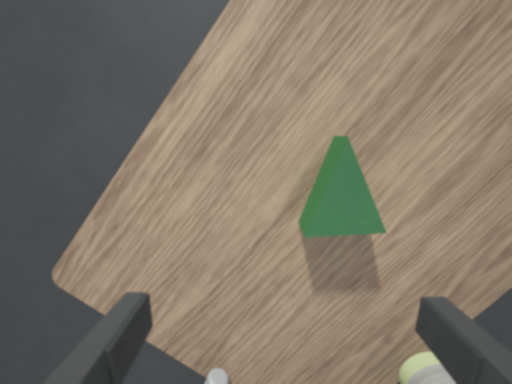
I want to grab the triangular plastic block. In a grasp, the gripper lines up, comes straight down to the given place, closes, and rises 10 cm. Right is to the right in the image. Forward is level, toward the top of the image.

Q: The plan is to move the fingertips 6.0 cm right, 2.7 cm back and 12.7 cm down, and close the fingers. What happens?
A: The fingers miss it, and close on air.
